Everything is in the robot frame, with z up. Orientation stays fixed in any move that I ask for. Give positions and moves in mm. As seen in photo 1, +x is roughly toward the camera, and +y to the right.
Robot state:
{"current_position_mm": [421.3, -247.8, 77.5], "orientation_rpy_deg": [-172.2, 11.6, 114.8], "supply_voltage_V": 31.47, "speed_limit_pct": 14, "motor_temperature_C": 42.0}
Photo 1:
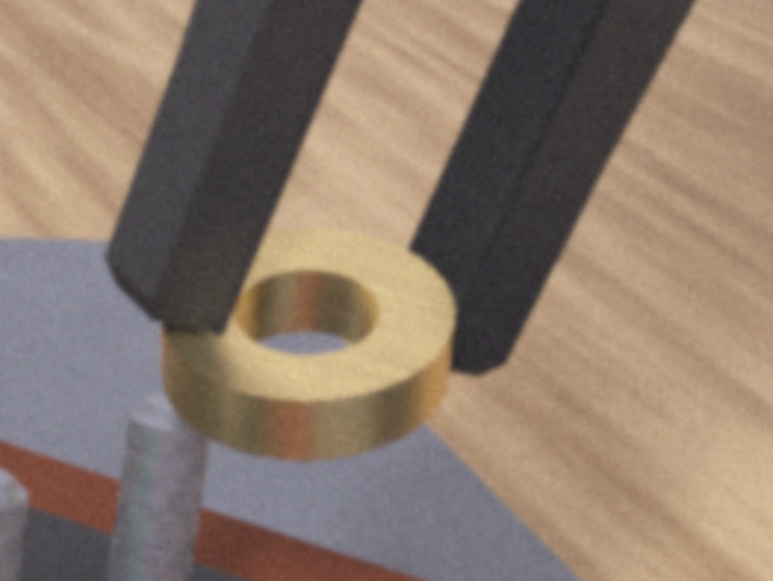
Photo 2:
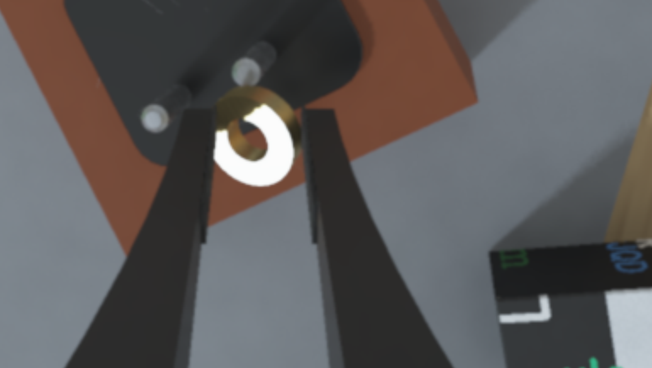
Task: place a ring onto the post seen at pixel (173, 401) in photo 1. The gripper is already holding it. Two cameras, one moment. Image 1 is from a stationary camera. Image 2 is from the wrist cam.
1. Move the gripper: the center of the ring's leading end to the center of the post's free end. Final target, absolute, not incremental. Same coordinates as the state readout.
[413.6, -256.1, 72.1]
